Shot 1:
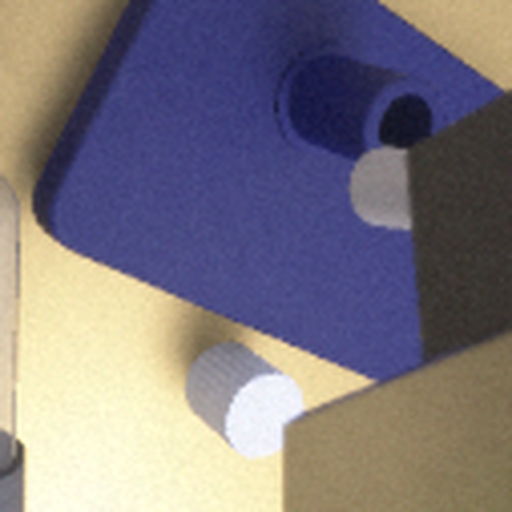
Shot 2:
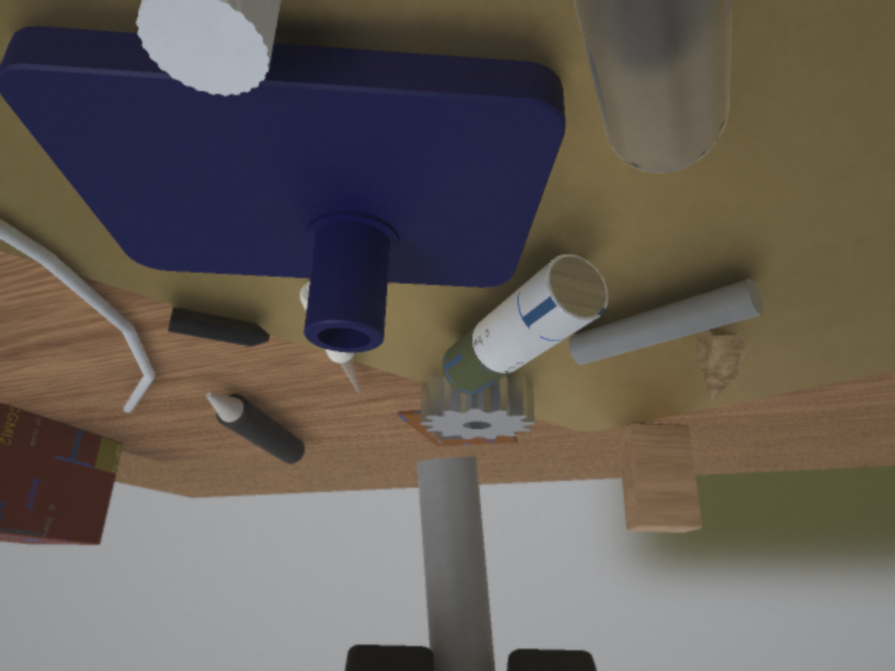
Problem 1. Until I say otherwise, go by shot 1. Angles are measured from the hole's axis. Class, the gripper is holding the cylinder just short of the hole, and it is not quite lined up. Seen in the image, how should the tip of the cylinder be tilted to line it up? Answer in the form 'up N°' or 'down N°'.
up 11°
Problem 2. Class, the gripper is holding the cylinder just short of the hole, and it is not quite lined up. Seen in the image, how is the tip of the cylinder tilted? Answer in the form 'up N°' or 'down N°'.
down 11°
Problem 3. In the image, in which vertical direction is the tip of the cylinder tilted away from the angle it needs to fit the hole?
Down
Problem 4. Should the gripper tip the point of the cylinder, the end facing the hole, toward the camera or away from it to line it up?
Toward the camera
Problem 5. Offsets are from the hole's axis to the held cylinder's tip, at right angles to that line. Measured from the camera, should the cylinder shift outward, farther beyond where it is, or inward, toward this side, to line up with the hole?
Outward
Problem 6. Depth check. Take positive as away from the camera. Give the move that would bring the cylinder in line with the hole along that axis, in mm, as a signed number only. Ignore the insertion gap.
+22.3
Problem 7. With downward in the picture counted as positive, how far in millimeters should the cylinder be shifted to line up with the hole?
-9.3 mm
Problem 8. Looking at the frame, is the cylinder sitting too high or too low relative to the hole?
Too low
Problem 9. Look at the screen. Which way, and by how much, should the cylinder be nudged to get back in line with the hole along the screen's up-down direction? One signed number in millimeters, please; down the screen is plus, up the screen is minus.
-9.3 mm
